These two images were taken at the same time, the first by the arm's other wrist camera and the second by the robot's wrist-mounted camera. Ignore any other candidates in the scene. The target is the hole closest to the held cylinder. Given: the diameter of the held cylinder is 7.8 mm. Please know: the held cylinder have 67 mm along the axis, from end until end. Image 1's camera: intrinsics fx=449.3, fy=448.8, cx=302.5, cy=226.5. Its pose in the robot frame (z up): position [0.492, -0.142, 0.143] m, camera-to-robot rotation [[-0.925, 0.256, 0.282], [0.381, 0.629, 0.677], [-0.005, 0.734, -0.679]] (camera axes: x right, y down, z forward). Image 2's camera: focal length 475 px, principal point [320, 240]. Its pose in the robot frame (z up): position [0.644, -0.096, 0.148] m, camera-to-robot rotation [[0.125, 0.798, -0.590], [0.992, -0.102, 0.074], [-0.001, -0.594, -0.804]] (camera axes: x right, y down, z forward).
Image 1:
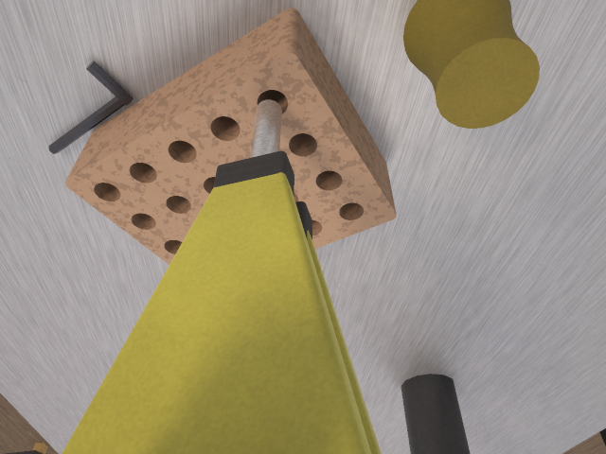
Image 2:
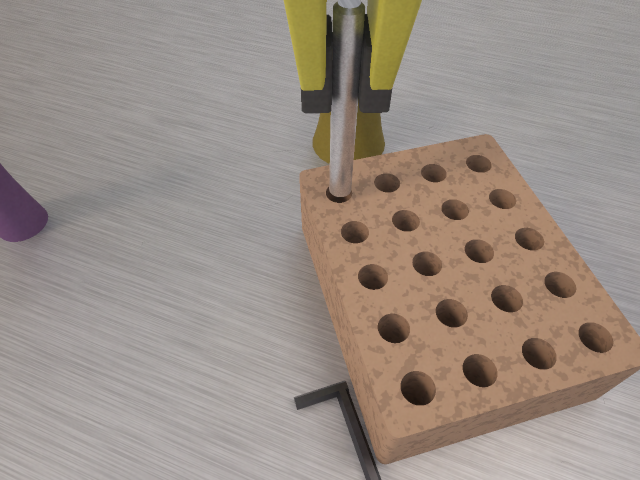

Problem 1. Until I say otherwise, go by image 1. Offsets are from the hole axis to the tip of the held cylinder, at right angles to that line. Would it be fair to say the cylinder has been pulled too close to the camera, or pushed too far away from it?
pushed
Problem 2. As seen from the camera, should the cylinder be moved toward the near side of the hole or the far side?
near
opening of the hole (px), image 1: [272, 103]
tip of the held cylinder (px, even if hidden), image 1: [269, 108]
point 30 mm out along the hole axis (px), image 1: [266, 165]
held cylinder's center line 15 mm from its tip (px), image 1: [266, 138]
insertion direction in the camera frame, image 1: [0.00, -0.73, 0.68]
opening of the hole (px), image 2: [339, 192]
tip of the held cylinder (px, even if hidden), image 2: [340, 191]
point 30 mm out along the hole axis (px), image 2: [342, 127]
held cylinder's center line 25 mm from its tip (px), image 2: [342, 136]
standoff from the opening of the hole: 2.1 mm
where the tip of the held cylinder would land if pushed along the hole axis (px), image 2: [339, 194]
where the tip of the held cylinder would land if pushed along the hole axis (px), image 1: [269, 105]
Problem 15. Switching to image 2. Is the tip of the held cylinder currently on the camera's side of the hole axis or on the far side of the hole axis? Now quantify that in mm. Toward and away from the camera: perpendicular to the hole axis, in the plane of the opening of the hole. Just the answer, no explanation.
1.0 mm to the camera's side
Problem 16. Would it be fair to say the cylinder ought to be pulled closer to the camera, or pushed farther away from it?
pushed
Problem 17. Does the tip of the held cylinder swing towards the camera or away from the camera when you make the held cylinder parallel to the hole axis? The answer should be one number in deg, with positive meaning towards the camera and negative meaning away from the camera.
0
